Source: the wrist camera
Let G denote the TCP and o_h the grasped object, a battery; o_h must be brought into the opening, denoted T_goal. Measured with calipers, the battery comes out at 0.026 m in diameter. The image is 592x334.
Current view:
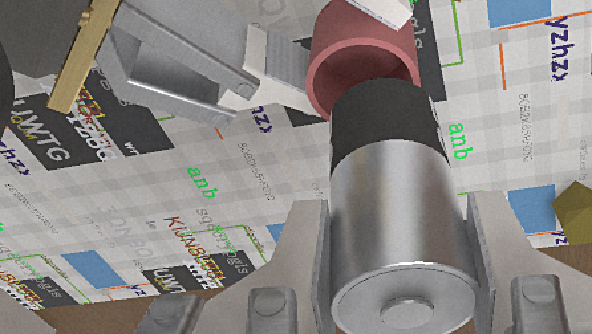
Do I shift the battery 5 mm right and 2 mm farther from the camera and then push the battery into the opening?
Not yet. That move goes the wrong way. Tilt the battery's back end 3° left, pivoting on its leading end. Move the battery 5 mm left and 2 mm farther from the camera. Then guide it straight in.

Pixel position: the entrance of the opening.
[363, 87]

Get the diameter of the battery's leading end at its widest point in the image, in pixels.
107 px

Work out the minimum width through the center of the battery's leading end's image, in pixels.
81 px

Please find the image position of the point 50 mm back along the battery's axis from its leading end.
[406, 308]

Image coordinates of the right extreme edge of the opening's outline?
[413, 87]

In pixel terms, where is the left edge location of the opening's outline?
[312, 88]

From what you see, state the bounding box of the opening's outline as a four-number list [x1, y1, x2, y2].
[312, 44, 413, 125]

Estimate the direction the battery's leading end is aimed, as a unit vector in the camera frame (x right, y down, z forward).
[-0.07, -0.66, 0.75]

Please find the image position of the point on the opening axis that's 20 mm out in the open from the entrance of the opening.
[362, 137]

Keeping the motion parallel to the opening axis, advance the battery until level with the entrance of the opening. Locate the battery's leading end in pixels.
[381, 80]

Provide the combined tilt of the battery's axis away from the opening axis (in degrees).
3°
